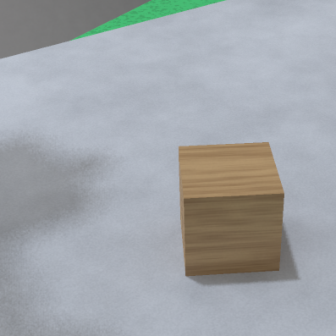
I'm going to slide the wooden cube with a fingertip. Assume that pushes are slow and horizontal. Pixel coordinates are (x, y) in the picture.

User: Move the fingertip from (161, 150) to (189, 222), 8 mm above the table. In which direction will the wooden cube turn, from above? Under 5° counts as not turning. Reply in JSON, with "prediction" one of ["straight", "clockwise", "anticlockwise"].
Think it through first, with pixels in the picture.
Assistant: In the picture, it goes mostly down.
The center of mass is at (228, 207). Projected to the push's height, it's at (227, 227).
The push's line passes left of the center of mass.
Pushing down, left of the center of mass, turns it counterclockwise.
Answer: {"prediction": "anticlockwise"}
